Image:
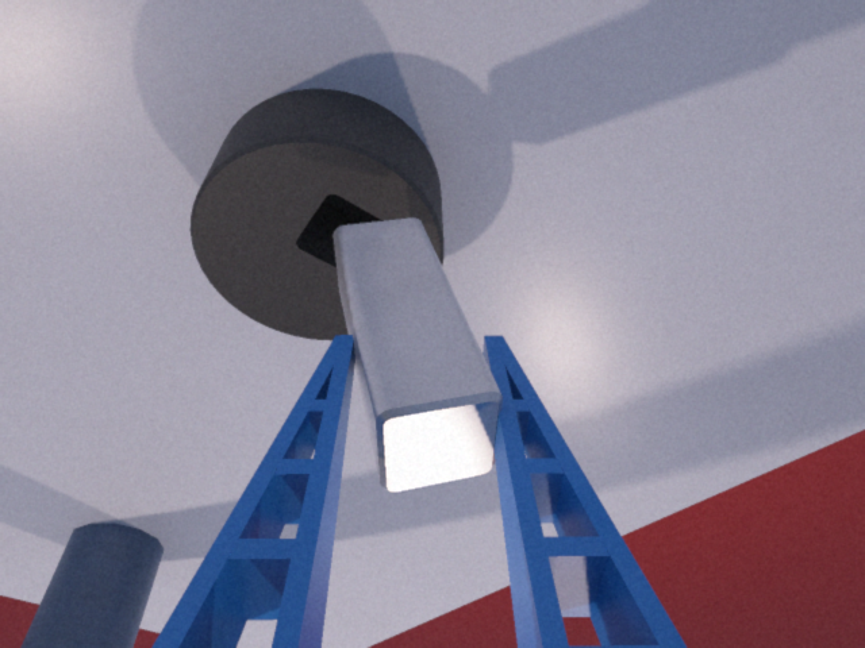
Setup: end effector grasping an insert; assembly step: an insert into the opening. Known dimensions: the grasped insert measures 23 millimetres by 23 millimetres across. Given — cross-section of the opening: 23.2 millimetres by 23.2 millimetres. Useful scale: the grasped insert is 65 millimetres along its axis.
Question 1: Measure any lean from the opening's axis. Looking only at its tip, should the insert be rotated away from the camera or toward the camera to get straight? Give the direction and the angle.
Toward the camera, 6°
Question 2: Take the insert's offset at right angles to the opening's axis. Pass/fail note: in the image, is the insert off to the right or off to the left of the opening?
Off to the right
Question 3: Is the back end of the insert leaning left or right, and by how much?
Right, 12°
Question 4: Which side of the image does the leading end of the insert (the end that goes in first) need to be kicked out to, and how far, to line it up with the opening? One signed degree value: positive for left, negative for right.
-12°
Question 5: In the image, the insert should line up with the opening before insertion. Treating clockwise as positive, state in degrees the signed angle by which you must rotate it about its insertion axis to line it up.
+34°
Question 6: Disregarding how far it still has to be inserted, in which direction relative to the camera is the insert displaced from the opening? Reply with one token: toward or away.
toward
